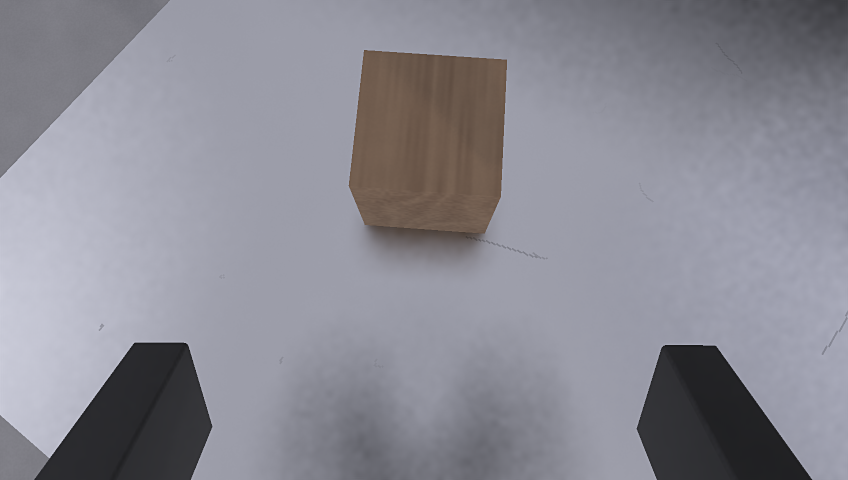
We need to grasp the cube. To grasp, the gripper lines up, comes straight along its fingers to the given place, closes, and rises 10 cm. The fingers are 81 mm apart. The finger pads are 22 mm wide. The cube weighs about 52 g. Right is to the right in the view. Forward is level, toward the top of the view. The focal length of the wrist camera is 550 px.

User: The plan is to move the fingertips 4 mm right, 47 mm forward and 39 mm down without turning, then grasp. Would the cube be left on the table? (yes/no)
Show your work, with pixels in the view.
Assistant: Open fingertips: (290, 203) and (589, 204)
Their height above the table: 53 mm
Way in: clear.
Between the pads: nothing. They close 10 mm short of it.
Answer: yes

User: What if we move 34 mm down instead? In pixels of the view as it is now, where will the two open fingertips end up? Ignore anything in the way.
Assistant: (256, 383) and (592, 385)

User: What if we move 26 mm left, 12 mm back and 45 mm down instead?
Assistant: (164, 429) and (479, 431)

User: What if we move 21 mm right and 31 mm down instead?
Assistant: (341, 383) and (684, 385)

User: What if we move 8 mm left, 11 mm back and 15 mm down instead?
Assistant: (186, 441) and (585, 443)
